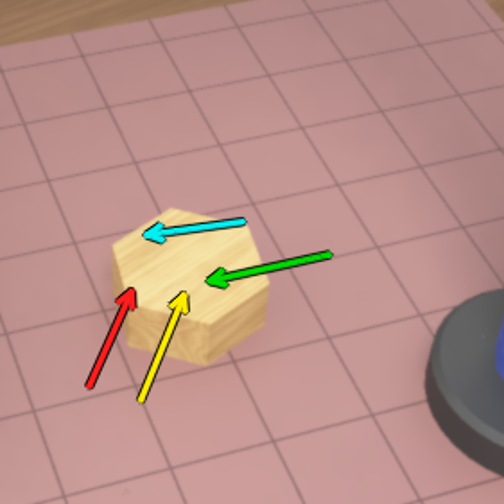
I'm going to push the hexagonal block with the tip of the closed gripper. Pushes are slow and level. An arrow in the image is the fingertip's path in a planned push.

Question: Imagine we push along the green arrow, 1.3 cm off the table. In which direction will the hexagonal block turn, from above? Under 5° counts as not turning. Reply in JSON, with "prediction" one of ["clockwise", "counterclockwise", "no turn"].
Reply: {"prediction": "no turn"}
